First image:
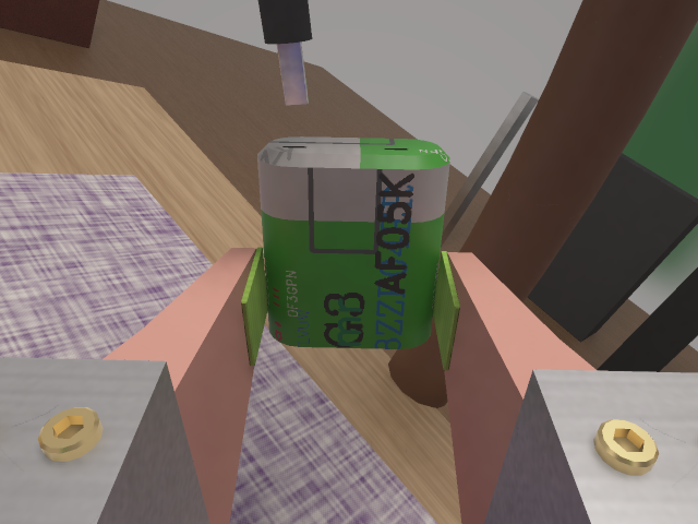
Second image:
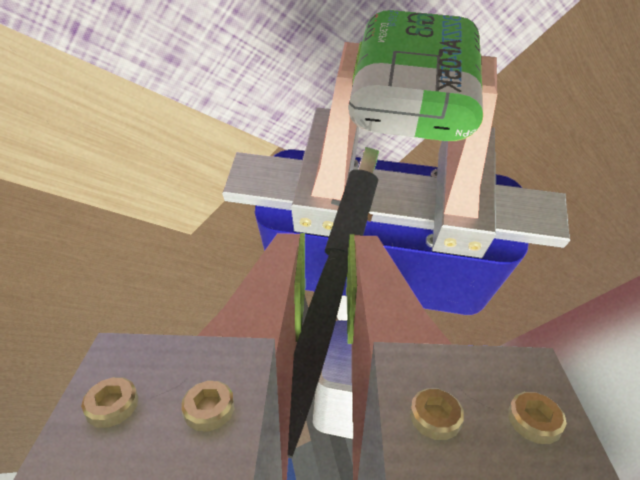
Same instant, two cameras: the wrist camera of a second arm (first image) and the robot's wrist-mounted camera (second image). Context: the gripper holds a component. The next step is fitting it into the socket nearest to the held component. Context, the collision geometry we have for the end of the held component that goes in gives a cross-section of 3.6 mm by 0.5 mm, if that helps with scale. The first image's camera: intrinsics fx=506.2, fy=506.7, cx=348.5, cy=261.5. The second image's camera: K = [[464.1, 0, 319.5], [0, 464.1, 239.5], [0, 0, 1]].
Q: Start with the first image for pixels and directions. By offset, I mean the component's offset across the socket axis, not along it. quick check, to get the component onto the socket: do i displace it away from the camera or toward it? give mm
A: away from the camera, 2.8 mm
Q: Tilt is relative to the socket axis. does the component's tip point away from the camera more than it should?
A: yes
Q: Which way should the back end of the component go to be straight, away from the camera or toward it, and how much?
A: Away from the camera, 3 degrees.
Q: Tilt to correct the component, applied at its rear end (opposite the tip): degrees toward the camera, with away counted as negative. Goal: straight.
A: -3°
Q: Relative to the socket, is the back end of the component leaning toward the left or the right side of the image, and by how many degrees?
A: Toward the left side, 6 degrees
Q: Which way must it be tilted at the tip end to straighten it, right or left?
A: left
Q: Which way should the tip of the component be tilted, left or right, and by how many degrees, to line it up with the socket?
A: Left, 6 degrees
